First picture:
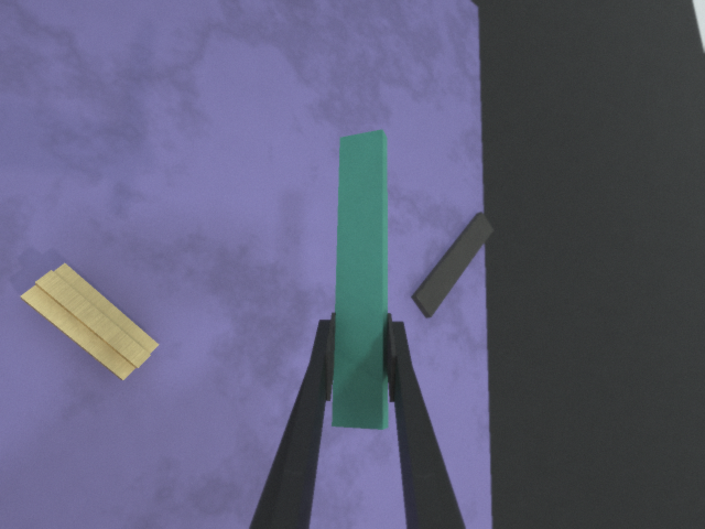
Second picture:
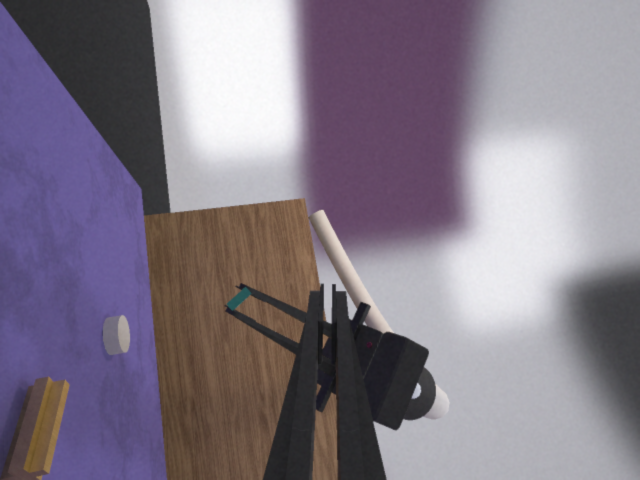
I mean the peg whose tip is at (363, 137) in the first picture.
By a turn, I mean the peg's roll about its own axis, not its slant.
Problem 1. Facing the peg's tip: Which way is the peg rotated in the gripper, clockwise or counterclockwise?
clockwise
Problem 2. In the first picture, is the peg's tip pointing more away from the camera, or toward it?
away
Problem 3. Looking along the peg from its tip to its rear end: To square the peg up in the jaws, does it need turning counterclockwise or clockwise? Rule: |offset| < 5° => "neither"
counterclockwise
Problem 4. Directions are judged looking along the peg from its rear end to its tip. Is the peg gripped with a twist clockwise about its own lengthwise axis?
no
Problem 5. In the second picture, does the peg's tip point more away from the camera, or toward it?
toward
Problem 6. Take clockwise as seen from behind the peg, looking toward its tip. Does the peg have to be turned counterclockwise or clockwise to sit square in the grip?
clockwise
